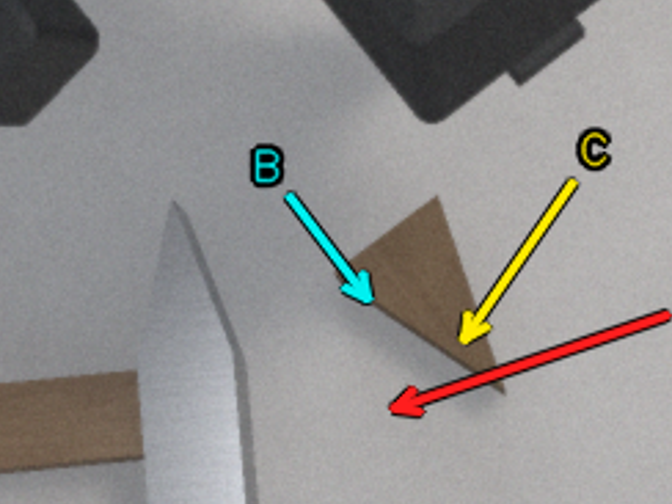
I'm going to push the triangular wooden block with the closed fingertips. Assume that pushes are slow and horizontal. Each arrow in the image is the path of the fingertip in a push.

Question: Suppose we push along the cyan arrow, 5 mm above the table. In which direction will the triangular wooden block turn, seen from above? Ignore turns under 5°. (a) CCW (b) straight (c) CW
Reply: a
